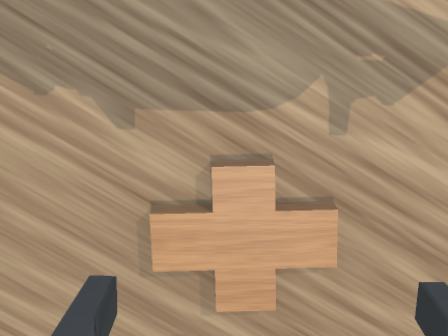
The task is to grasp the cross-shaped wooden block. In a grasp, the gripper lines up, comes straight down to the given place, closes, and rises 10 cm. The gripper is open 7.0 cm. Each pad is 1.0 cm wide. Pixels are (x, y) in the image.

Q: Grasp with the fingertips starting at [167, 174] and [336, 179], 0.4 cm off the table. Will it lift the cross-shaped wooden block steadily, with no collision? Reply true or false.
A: true
